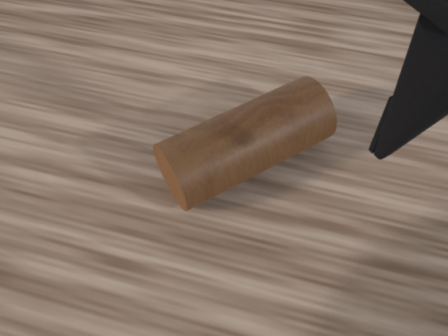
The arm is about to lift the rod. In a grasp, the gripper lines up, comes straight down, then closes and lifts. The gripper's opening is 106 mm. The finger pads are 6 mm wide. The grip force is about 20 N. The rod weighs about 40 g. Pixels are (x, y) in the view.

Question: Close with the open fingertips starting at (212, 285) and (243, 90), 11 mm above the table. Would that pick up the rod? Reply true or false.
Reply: true
